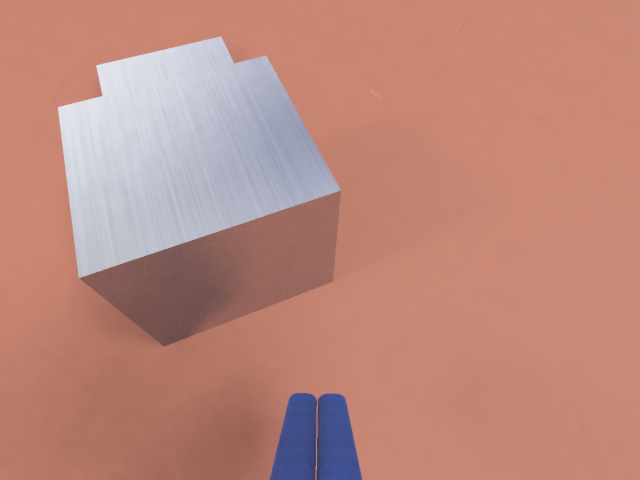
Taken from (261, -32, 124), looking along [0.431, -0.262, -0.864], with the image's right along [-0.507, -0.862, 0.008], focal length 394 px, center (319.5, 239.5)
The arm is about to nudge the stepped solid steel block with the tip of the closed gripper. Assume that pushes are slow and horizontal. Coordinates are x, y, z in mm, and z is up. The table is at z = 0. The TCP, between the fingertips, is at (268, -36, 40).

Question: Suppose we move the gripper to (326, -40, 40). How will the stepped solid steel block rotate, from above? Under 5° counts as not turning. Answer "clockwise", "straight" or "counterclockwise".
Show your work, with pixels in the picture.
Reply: The push goes from (317, 422) to (219, 204).
In the picture, it goes mostly up.
The center of mass is at (204, 180). Projected to the push's height, it's at (189, 139).
The push's line passes through the center of mass.
Pushing up, through the center of mass, slides it with almost no turn.
Answer: straight

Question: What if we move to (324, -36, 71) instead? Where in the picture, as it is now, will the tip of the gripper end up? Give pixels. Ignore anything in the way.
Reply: (166, 122)

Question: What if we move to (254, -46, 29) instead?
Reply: (390, 464)

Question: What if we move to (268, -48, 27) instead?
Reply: (363, 398)

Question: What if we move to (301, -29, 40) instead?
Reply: (220, 299)
